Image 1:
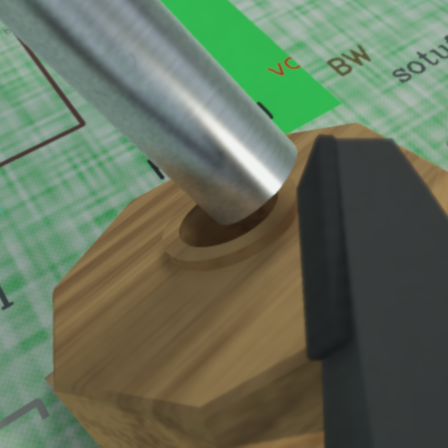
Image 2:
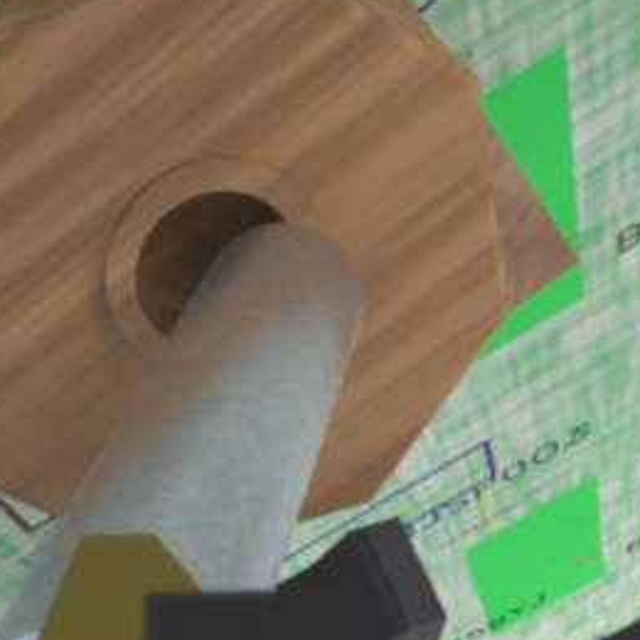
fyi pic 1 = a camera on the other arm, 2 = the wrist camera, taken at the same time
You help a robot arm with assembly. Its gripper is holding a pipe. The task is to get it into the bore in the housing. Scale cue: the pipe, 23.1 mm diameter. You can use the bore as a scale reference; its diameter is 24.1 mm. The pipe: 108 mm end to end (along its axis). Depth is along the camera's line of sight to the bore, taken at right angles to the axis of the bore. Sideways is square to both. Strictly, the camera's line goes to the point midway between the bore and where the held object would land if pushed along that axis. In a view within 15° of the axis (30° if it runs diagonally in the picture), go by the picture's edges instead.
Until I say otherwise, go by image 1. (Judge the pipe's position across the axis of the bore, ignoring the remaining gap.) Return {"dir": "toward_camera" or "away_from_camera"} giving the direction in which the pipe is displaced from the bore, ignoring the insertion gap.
{"dir": "toward_camera"}
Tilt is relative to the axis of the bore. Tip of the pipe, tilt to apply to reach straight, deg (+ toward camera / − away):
-5°
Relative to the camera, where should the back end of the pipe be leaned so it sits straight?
Toward the camera
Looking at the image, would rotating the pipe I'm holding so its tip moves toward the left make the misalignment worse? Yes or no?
No
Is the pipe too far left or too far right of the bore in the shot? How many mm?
Right, 8 mm
